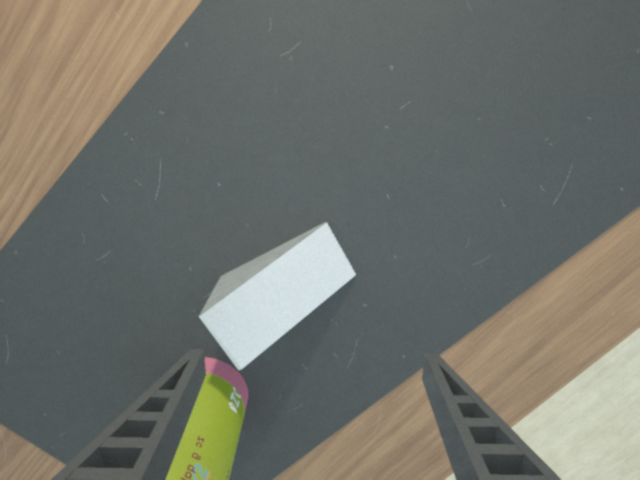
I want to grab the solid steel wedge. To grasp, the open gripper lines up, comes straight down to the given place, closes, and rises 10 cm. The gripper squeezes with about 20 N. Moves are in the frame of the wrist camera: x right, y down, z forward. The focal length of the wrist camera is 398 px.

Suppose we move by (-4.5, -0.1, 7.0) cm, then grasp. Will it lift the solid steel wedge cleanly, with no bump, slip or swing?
No.

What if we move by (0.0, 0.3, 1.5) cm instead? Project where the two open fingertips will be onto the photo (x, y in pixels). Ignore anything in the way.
(216, 357) and (412, 361)

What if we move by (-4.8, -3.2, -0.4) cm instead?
(57, 269) and (283, 274)

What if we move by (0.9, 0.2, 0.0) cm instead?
(231, 368) and (449, 372)

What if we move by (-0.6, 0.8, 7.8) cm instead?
(236, 333) and (375, 336)
